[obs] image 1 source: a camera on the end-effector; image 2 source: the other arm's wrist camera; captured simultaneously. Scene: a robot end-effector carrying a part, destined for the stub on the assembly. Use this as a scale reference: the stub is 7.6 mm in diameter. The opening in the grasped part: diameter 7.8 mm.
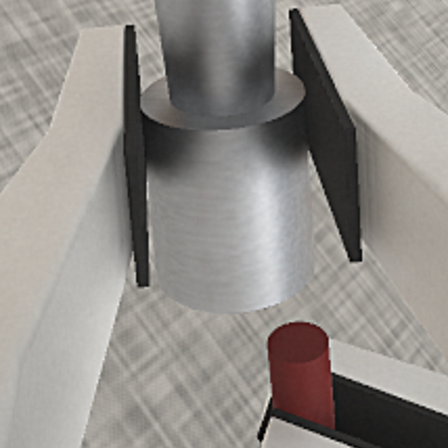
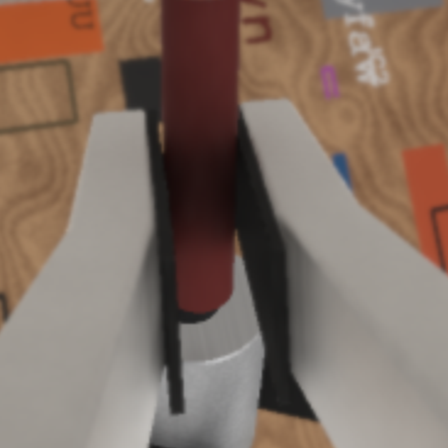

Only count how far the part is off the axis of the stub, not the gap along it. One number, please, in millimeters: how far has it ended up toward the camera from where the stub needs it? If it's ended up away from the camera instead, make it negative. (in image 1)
-2.4 mm

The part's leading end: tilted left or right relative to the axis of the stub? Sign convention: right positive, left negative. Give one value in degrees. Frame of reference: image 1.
-1

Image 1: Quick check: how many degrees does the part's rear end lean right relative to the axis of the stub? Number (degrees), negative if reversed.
+1

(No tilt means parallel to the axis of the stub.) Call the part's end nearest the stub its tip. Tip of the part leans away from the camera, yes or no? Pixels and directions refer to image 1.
No

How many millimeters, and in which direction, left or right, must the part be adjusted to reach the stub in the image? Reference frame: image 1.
6.7 mm, right

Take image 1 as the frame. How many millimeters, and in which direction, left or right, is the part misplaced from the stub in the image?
6.7 mm, left
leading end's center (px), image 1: x=235, y=267
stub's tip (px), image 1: x=297, y=342
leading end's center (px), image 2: x=188, y=298
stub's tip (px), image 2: x=199, y=285
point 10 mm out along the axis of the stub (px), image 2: x=199, y=347
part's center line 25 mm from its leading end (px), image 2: x=178, y=434
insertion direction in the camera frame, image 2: [0.01, -0.85, -0.53]
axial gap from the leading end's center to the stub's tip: 9.7 mm
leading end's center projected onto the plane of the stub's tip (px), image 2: x=188, y=239
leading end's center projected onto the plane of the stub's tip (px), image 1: x=242, y=334
